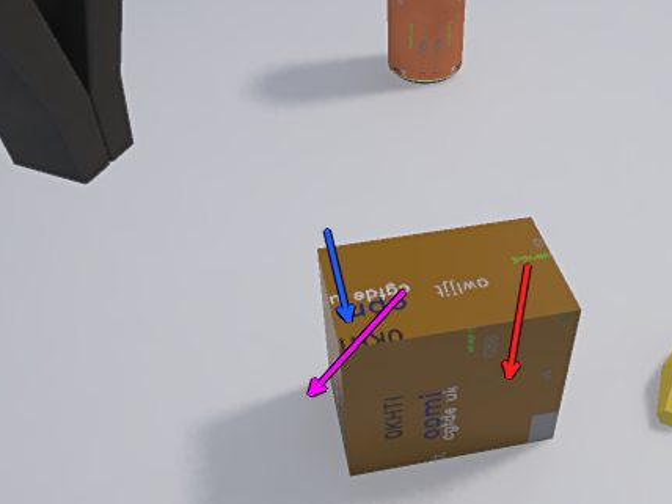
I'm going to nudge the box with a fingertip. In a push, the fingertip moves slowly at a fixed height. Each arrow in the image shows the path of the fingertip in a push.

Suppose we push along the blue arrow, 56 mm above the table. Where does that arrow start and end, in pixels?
From (327, 231) to (348, 320)

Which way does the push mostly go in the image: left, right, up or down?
down

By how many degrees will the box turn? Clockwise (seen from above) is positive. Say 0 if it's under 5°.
-29
